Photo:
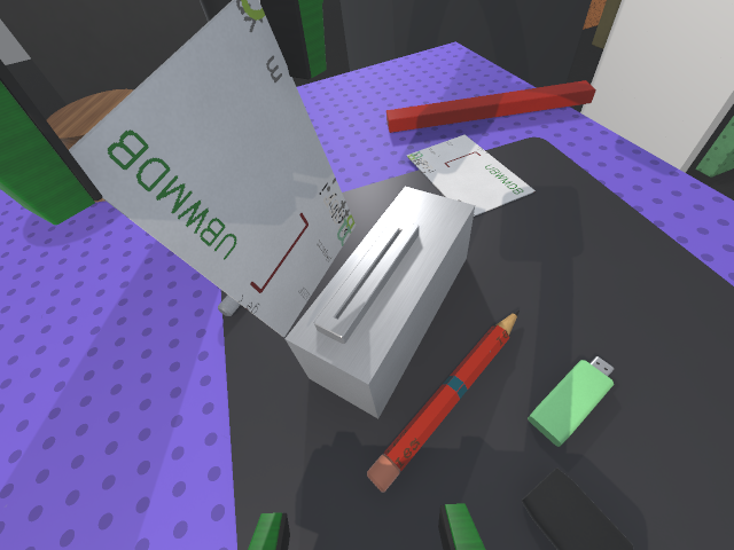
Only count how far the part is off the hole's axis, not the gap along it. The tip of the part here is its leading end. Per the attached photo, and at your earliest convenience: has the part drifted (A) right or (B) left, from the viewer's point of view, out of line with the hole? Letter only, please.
B
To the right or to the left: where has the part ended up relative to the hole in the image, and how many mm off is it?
To the left, 21 mm
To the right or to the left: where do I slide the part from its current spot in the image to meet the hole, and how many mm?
To the right, 21 mm
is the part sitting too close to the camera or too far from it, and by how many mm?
too close to the camera, 7 mm
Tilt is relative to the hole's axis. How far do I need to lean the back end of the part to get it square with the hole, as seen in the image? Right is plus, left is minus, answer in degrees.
9°
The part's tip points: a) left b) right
b
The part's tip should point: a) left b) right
a
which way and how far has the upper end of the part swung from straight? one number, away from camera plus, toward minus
-7°
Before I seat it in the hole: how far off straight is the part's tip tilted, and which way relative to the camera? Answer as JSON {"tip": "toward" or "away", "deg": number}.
{"tip": "away", "deg": 7}
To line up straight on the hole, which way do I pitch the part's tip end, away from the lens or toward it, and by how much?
Toward the lens, 7°
